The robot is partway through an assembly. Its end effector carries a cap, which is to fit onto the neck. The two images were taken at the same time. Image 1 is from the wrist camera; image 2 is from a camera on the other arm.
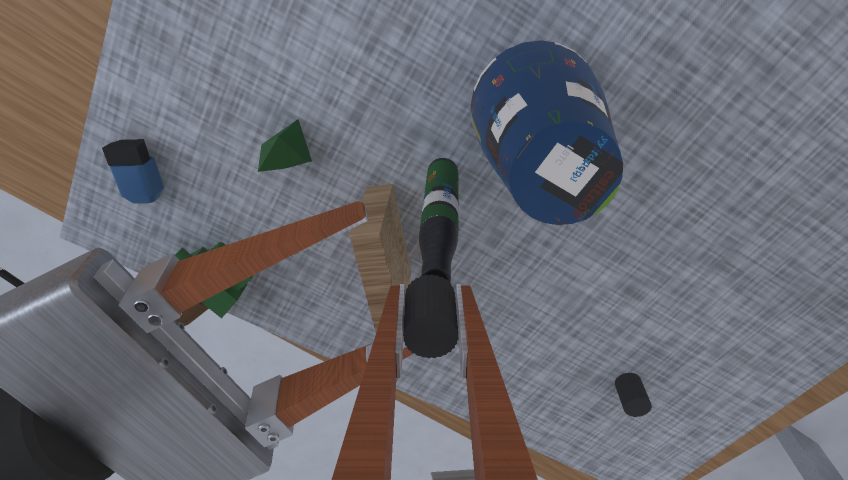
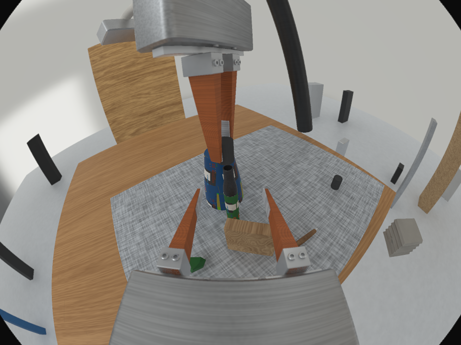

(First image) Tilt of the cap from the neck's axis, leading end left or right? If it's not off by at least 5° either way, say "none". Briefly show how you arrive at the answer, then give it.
Leading end at (430, 295)
20 mm back along its center line: (430, 329)
If it were straight, that would be at (427, 329)
The difference has a component of 3.3 px right
At about 2.85 px/mm, that's 3.3 / 2.85 = 1.2 mm
Its back end leans asin(1.2 / 20) = 3° that way, so its leading end points left
Answer: none
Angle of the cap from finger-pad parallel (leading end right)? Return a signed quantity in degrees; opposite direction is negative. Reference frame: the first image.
0
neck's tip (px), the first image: (435, 280)
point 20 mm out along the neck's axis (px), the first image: (433, 311)
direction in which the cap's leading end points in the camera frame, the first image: [0.00, -0.50, 0.87]
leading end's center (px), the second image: (225, 160)
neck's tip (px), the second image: (227, 167)
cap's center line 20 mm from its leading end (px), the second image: (224, 144)
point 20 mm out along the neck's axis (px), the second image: (226, 152)
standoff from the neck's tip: 11.1 mm
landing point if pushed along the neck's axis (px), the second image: (226, 168)
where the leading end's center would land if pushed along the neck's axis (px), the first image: (431, 278)
